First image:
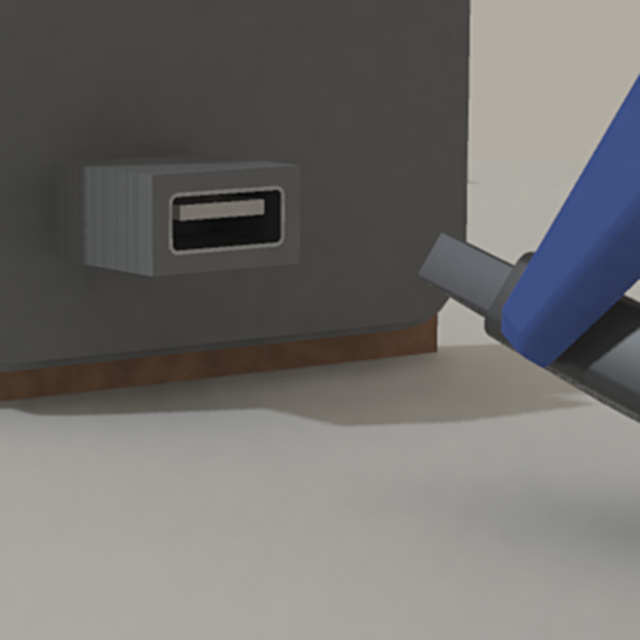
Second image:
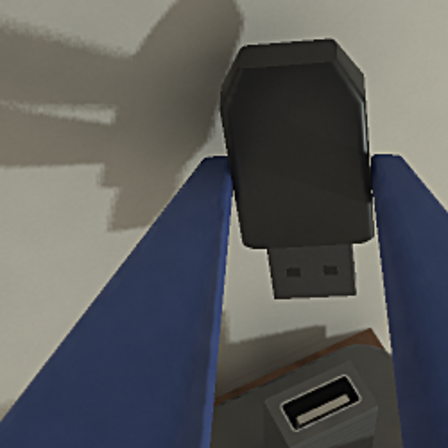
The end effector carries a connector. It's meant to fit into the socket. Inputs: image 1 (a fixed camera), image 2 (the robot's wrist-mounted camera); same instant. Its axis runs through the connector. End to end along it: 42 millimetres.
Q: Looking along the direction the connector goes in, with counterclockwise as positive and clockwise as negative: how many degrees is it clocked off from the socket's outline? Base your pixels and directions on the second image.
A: -28°
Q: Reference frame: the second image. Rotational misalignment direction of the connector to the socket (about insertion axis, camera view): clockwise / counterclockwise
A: clockwise
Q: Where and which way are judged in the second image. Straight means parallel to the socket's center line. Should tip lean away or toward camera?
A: away
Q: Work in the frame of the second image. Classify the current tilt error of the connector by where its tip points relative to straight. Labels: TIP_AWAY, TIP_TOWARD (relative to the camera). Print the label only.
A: TIP_TOWARD
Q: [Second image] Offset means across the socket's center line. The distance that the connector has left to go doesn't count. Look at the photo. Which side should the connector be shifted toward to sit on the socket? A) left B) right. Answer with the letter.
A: B
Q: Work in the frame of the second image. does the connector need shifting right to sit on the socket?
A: yes
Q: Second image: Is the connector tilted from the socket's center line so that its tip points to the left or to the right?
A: Right
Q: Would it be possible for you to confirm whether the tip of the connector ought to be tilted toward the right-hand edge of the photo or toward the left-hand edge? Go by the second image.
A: It ought to be tilted toward the left-hand edge.
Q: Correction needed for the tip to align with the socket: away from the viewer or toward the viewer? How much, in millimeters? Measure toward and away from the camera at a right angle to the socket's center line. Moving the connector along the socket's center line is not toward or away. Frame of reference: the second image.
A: 1.4 mm toward
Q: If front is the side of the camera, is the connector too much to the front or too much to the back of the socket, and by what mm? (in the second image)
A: Too much to the back, 1.4 mm.
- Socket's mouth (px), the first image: (227, 220)
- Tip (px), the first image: (472, 279)
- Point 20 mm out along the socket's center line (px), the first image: (358, 238)
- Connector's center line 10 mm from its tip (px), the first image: (550, 319)
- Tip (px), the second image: (315, 287)
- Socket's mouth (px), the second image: (320, 402)
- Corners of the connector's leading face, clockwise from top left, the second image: (274, 278), (355, 274), (356, 296), (274, 300)
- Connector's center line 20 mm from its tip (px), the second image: (303, 186)
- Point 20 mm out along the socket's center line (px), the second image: (324, 345)
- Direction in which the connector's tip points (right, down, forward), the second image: [0.15, 0.78, 0.61]
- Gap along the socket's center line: 34.5 mm
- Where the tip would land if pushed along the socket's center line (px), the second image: (310, 394)
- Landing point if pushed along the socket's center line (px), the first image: (234, 242)
